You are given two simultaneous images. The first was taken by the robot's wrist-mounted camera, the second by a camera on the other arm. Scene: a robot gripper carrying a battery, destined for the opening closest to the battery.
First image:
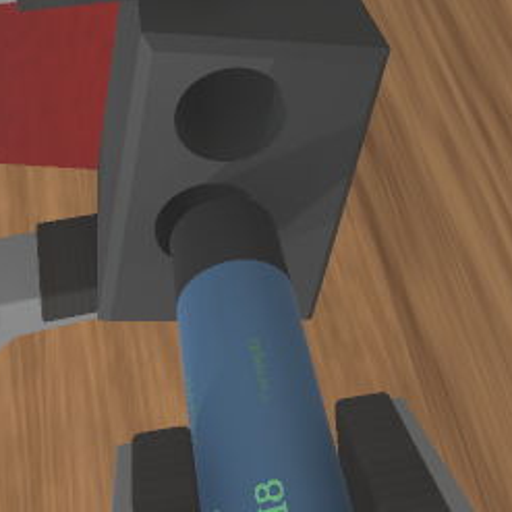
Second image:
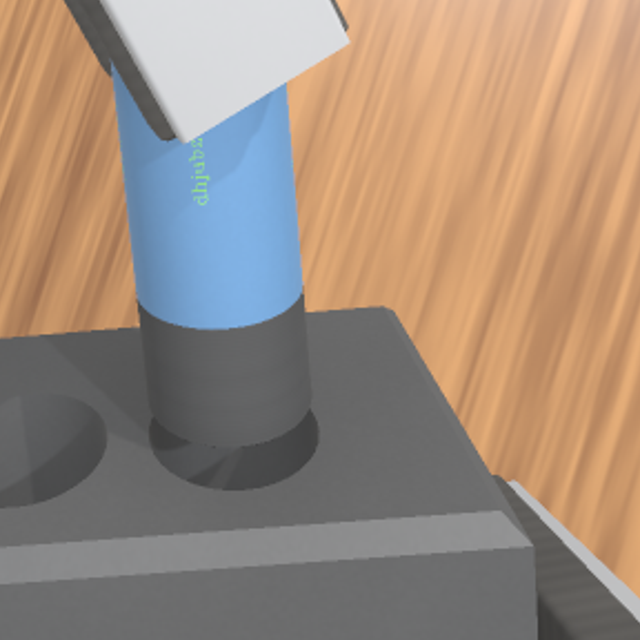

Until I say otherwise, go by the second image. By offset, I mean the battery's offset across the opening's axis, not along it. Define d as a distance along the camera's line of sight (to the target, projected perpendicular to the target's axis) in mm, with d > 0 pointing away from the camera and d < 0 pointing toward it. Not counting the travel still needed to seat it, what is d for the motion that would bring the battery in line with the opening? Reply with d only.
-2.6
